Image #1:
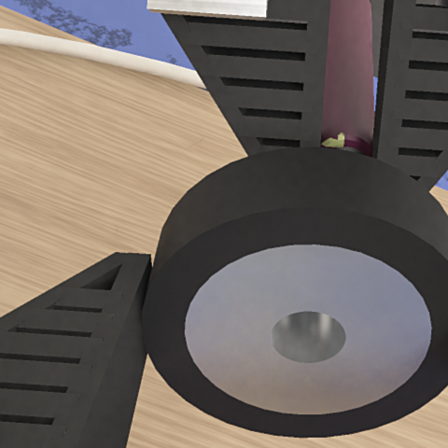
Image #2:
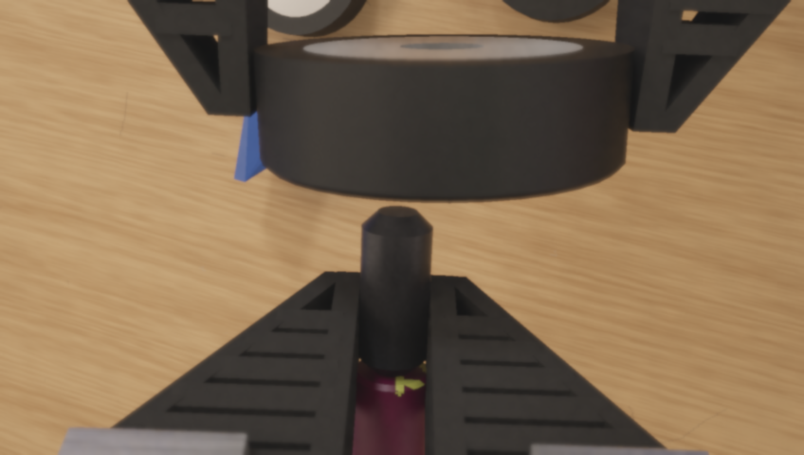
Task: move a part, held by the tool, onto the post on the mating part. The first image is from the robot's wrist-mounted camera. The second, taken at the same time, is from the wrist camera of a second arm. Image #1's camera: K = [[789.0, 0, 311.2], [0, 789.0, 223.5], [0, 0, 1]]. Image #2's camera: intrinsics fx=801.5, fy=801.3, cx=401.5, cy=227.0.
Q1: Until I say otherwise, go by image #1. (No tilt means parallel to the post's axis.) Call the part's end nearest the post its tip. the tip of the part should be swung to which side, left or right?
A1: right
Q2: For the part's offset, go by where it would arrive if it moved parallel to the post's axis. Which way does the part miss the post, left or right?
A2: left
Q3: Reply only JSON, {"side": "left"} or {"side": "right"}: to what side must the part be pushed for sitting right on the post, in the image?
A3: {"side": "right"}
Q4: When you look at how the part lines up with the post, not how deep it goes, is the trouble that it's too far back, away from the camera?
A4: No
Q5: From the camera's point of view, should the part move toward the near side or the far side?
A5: Toward the far side.
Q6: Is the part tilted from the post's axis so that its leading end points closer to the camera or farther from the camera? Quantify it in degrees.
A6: 0.0 deg
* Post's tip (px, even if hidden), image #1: (343,243)
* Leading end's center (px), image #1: (308,269)
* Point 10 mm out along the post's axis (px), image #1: (342,289)
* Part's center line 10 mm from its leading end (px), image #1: (308,320)
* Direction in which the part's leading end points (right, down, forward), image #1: [0.00, -0.63, 0.78]
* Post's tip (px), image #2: (397,211)
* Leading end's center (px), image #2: (441,157)
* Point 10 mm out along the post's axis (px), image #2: (401,132)
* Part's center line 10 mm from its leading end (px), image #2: (441,74)
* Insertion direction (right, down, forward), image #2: [-0.04, 0.95, 0.30]
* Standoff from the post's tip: 0.007 m
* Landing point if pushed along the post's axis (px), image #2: (438,214)
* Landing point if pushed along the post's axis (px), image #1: (310,237)
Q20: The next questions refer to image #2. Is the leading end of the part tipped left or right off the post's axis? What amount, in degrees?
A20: 2.6 deg right
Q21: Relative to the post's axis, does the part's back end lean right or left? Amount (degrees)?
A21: 2.6 deg left
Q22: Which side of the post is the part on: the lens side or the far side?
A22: the lens side
